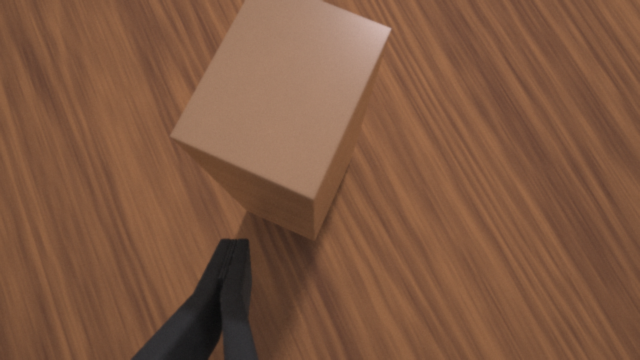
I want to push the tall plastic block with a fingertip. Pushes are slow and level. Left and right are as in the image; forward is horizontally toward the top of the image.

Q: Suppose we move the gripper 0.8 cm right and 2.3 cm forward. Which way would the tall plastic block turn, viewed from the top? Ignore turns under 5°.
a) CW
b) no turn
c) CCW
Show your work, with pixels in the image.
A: The push goes from (236, 262) to (261, 196).
In the image, it goes mostly up.
The center of mass is at (295, 149). Projected to the push's height, it's at (297, 166).
The push's line passes left of the center of mass.
Pushing up, left of the center of mass, turns it clockwise.
Answer: a
